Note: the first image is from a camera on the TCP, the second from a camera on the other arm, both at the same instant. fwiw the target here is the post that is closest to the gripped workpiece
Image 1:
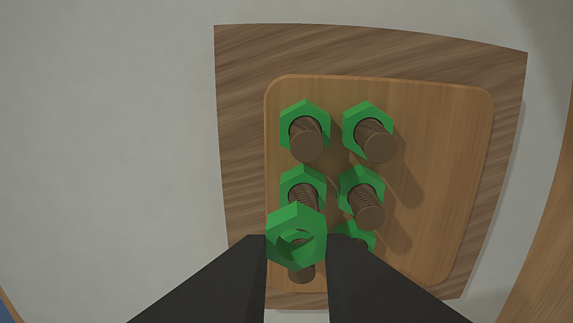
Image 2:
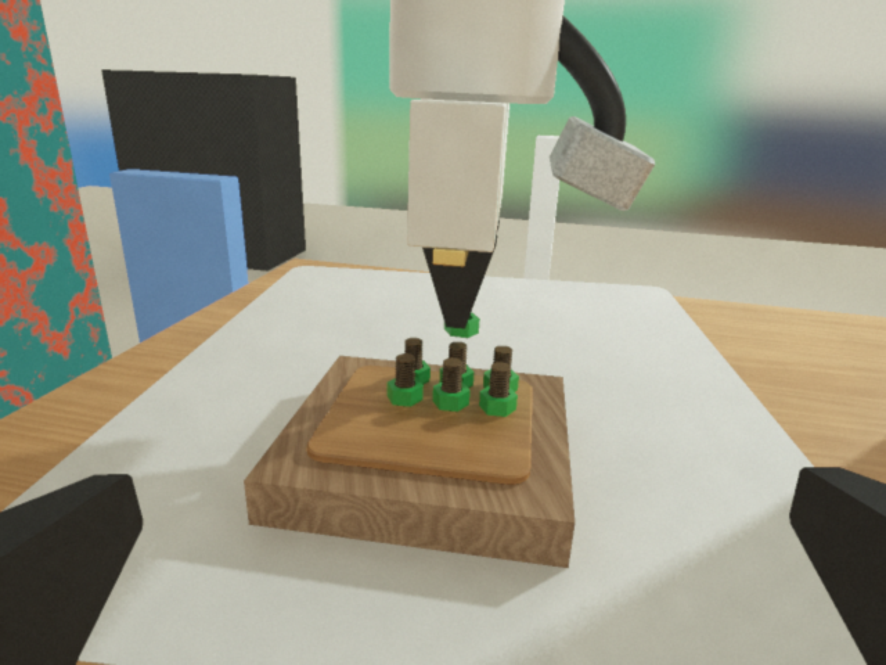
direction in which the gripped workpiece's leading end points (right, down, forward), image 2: [-0.07, 0.92, 0.38]
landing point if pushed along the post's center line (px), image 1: [295, 216]
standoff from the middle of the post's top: 6 mm
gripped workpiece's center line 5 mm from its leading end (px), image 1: [295, 238]
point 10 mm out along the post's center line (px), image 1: [305, 238]
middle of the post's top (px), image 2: [458, 344]
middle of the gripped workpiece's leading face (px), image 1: [295, 228]
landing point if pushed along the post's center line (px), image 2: [460, 342]

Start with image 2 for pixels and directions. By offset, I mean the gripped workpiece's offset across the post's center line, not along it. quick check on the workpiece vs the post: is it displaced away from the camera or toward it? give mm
away from the camera, 3 mm

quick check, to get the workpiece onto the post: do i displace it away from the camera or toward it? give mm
toward the camera, 3 mm
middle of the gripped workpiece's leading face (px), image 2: [461, 331]
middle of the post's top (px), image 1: [304, 219]
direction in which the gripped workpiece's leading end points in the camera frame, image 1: [0.02, -0.35, 0.94]
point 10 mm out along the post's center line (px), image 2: [458, 326]
